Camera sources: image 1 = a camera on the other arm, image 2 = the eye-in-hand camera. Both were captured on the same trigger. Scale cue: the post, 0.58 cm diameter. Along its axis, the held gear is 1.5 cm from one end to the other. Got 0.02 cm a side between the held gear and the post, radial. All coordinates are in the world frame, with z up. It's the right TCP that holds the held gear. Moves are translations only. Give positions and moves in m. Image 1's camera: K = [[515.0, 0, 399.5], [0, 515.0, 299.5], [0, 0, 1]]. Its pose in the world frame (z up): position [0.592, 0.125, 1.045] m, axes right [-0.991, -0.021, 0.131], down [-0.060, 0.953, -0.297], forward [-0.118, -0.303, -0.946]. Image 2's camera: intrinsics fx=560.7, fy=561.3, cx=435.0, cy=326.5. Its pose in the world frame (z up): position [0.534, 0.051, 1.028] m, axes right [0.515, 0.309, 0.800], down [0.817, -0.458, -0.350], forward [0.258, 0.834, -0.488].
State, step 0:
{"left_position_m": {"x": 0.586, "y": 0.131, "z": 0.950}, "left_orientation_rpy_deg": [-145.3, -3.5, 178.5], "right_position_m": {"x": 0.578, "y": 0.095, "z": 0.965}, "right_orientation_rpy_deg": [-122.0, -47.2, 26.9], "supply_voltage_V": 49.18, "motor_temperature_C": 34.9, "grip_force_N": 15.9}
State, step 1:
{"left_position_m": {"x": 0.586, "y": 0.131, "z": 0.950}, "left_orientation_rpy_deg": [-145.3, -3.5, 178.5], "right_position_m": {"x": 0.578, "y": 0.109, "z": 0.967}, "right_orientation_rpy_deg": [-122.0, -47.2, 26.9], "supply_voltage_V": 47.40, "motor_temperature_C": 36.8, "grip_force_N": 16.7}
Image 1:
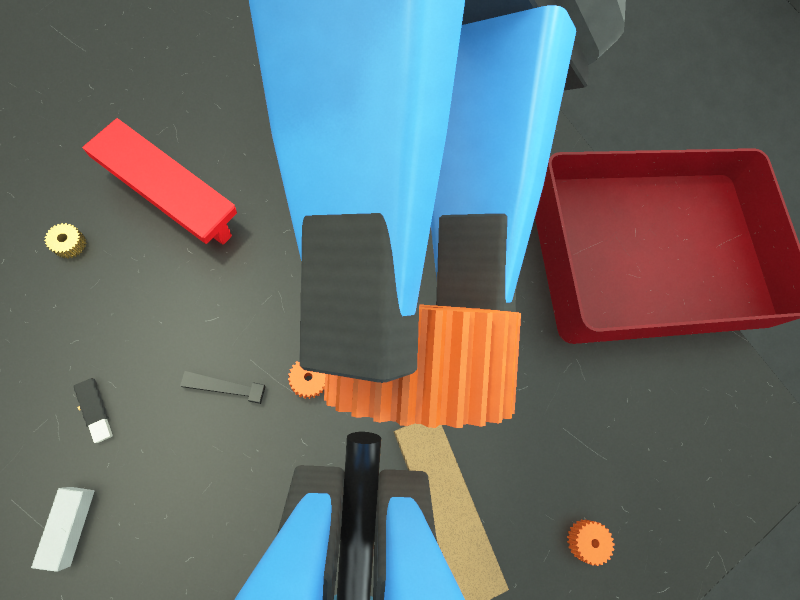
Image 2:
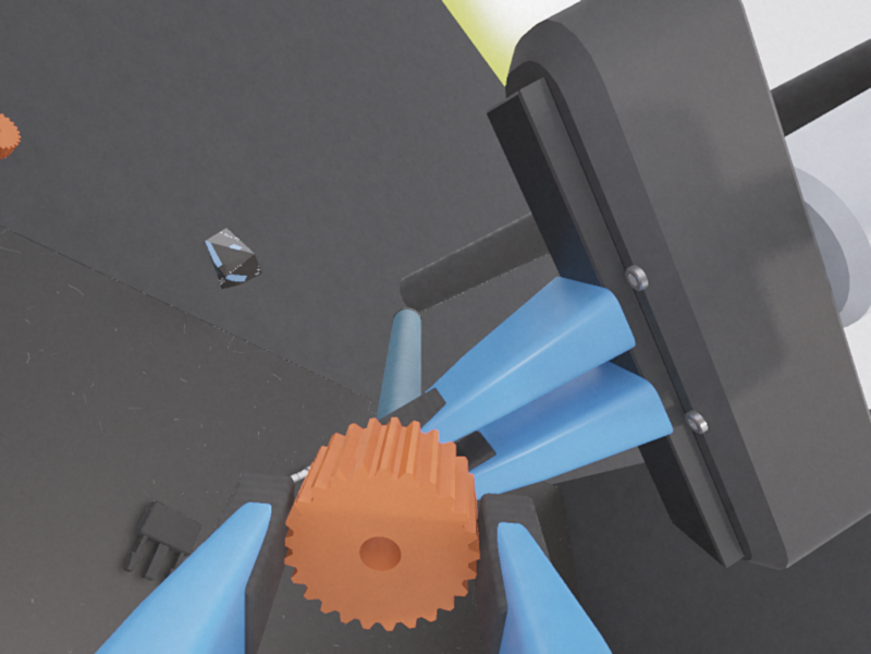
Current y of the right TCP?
0.109 m

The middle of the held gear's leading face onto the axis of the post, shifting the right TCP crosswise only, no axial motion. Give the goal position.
{"x": 0.586, "y": 0.107, "z": 0.962}

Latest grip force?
16.7 N
